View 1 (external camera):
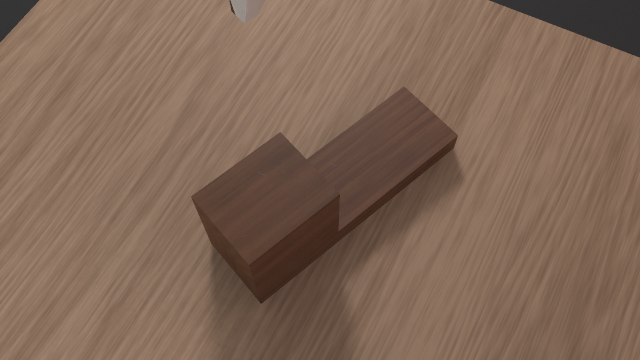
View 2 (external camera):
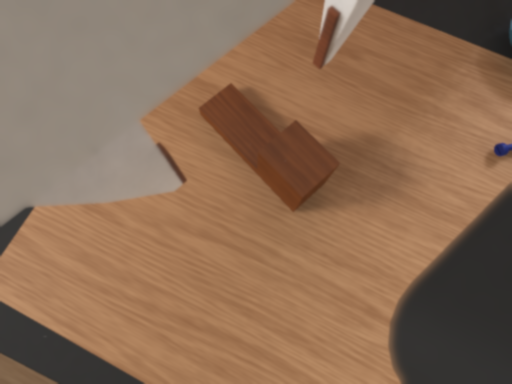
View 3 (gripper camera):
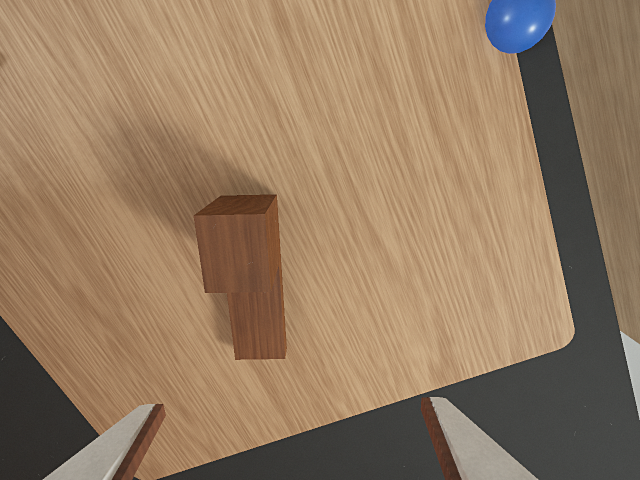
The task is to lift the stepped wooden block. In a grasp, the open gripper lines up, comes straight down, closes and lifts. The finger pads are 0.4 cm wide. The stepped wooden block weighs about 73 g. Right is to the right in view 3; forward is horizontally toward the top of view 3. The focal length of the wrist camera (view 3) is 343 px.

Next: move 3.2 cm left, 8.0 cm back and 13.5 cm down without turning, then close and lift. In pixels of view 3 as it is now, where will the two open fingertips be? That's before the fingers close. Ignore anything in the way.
[217, 348] and [313, 346]

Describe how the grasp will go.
The fingers miss it, and close on air.

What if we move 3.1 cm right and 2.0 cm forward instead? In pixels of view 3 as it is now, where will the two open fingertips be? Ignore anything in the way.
[276, 345] and [552, 338]
